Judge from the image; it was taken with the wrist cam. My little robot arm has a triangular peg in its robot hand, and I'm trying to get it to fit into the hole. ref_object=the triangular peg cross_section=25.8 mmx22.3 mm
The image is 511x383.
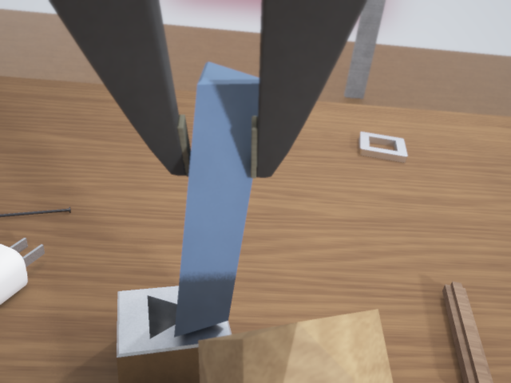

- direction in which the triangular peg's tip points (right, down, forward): [-0.15, 0.86, 0.49]
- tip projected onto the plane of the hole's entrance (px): (194, 322)
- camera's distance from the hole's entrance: 21.8 cm
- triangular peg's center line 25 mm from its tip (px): (200, 275)
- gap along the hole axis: 2.2 mm
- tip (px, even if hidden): (195, 318)

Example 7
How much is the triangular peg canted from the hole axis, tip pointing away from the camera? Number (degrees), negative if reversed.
0

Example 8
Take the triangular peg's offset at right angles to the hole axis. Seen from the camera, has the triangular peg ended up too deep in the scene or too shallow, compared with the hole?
Too shallow

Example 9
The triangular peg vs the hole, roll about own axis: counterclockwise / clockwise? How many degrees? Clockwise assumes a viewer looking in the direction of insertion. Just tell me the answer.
14° clockwise

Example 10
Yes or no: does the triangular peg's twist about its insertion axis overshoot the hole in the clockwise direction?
Yes
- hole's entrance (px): (165, 314)
